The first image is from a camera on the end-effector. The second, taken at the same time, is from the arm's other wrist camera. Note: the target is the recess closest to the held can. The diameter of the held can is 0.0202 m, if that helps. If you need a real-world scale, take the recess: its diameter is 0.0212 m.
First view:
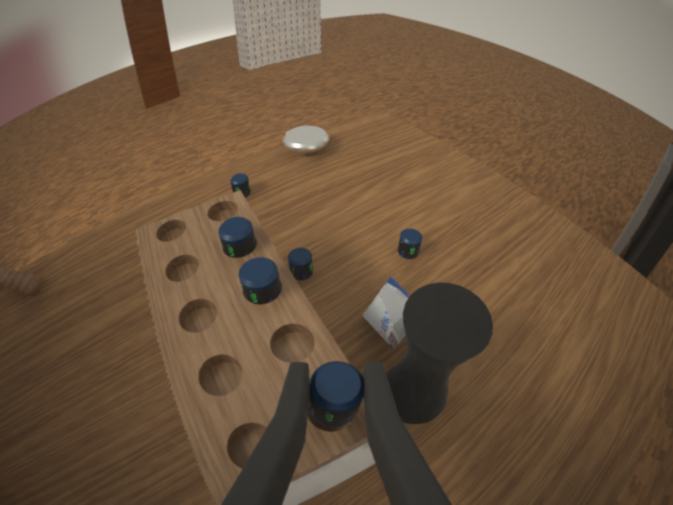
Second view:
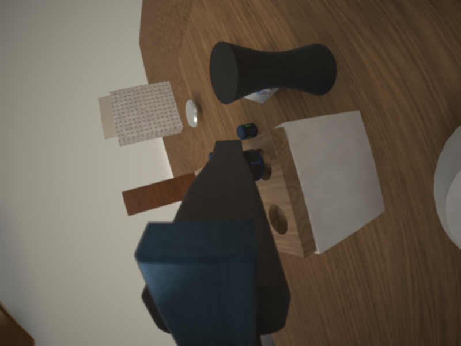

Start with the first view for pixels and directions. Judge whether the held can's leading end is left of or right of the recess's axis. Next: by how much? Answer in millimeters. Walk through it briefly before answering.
Leading end at (333, 405), recess at (331, 408)
Gap along the axis ≈ 3.9 mm
Pushed straight in, it lands at (333, 408)
Its miss has a component of 2.7 px right
Scale that way ≈ 2.38 px/mm
Offset = 2.7 / 2.38 = 1.1 mm
So: Right, 1.1 mm
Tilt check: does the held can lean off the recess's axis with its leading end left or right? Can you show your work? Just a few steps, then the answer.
Leading end at (333, 405)
20 mm back along its center line: (337, 386)
If it were straight, that would be at (333, 388)
The difference has a component of 4.1 px right
At about 2.75 px/mm, that's 4.1 / 2.75 = 1.5 mm
Its rear end leans asin(1.5 / 20) = 4° that way, so its leading end points left
So: Left
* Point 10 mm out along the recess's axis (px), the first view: (330, 400)
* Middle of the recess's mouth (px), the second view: (262, 164)
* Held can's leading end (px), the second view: (257, 164)
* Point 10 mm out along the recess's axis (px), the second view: (248, 168)
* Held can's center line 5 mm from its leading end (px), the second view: (250, 165)
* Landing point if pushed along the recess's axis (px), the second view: (262, 163)
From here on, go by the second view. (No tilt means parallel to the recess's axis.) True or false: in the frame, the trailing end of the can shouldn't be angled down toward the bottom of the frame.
False
